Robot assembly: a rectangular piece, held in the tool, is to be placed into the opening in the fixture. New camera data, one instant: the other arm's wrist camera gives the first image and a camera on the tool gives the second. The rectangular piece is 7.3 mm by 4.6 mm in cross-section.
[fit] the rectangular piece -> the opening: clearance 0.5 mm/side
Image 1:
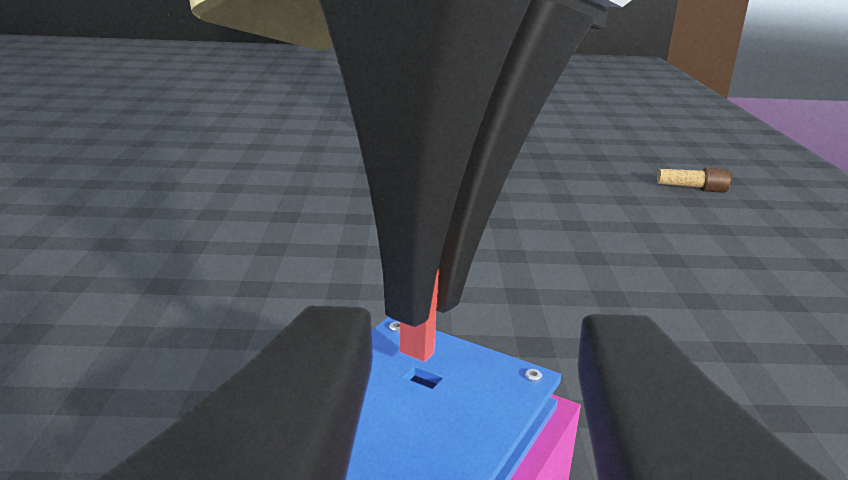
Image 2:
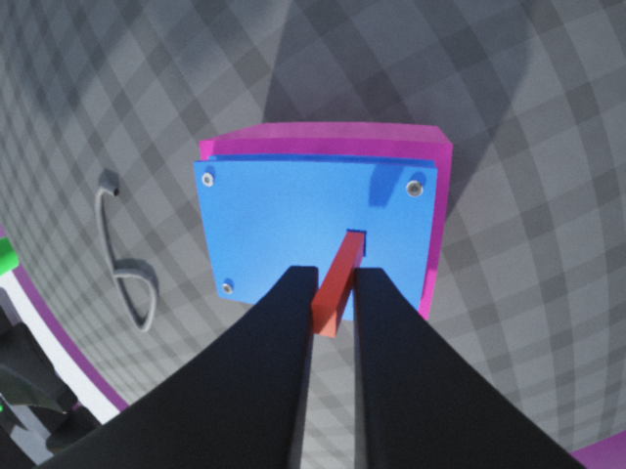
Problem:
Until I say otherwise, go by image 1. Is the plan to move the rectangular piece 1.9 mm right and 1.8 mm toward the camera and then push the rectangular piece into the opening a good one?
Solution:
Yes. It's already straight, so go ahead.
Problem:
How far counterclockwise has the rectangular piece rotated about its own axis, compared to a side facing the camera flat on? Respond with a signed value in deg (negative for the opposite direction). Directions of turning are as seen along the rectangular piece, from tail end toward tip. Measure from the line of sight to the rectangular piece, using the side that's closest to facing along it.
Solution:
-31
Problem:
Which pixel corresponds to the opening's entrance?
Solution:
[423, 377]
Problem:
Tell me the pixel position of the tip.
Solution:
[416, 352]
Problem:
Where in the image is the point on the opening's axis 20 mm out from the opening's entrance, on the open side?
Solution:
[426, 308]
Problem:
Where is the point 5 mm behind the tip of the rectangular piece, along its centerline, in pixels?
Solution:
[417, 335]
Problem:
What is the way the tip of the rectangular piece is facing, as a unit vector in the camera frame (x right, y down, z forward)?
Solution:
[-0.04, 0.90, 0.44]
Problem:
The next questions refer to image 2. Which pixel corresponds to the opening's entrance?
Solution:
[356, 243]
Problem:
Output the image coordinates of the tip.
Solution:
[354, 245]
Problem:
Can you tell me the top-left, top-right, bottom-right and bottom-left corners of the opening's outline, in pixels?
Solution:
[346, 228], [366, 230], [365, 256], [346, 255]
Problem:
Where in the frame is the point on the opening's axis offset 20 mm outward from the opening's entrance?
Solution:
[341, 281]
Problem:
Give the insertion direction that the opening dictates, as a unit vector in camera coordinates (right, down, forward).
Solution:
[0.29, -0.42, 0.86]
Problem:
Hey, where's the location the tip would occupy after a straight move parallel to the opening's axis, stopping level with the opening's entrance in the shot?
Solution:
[358, 235]
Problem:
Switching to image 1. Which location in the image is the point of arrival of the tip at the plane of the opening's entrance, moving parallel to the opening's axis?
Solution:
[415, 372]
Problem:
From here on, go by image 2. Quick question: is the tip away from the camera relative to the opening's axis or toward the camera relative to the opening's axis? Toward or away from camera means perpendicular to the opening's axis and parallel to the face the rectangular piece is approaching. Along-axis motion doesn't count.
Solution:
toward
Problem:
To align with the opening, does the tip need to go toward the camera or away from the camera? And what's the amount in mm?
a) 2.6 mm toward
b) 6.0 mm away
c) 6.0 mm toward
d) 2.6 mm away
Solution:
d
